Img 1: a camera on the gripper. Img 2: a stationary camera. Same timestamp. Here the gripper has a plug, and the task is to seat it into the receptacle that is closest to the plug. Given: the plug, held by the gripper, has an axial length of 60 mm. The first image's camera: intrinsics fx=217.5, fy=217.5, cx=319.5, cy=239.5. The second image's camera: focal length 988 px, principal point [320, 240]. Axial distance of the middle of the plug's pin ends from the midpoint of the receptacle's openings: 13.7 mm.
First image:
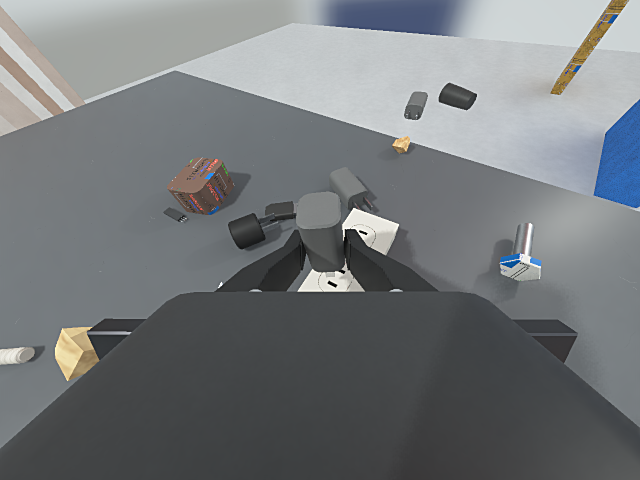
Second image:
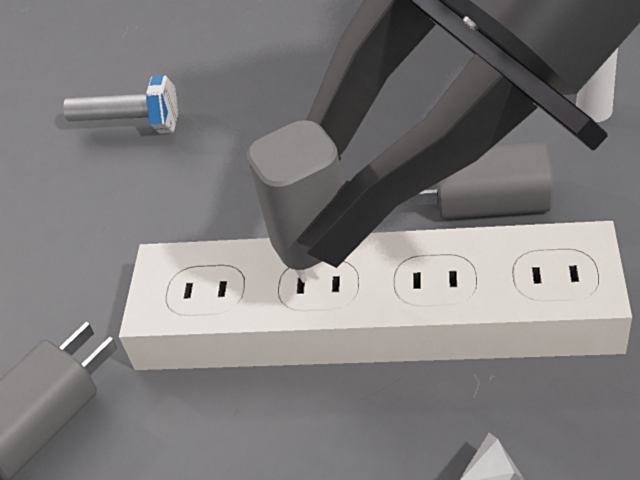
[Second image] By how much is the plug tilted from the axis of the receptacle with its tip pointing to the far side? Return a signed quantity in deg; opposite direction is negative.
4
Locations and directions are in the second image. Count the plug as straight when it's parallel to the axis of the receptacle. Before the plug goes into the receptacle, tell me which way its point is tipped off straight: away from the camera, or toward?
Away
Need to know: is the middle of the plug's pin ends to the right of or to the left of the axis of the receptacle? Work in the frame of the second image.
Right
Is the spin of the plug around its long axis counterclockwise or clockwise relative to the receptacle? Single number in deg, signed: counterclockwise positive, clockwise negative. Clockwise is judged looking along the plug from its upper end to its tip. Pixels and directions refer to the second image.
30
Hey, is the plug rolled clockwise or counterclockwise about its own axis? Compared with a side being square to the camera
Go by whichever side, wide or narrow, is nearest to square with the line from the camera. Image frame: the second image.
Counterclockwise
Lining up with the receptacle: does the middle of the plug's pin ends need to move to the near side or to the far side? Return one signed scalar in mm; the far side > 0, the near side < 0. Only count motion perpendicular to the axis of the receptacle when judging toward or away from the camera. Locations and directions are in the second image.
3.9
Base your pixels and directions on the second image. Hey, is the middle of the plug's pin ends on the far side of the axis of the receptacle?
No
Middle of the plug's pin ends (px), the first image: [330, 268]
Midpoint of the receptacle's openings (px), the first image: [336, 277]
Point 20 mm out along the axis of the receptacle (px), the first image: [335, 264]
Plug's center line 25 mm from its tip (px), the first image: [326, 248]
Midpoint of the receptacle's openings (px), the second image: [318, 284]
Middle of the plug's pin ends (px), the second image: [317, 267]
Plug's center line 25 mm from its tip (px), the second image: [307, 222]
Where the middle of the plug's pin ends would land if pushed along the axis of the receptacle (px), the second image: [322, 292]
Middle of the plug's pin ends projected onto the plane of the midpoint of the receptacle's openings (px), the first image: [331, 276]
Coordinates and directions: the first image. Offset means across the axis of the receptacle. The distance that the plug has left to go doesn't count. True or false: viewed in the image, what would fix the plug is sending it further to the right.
True
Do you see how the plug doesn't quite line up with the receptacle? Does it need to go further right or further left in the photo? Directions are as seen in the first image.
It needs to go further right.
